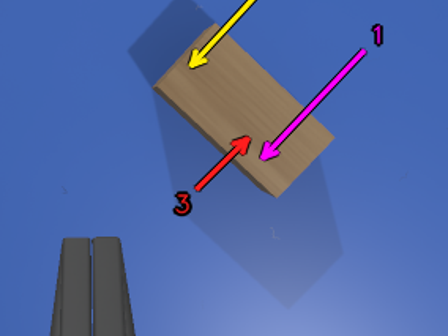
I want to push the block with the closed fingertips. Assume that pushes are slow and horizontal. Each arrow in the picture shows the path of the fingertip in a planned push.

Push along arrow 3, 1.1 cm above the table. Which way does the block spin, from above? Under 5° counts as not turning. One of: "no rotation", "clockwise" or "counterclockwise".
counterclockwise
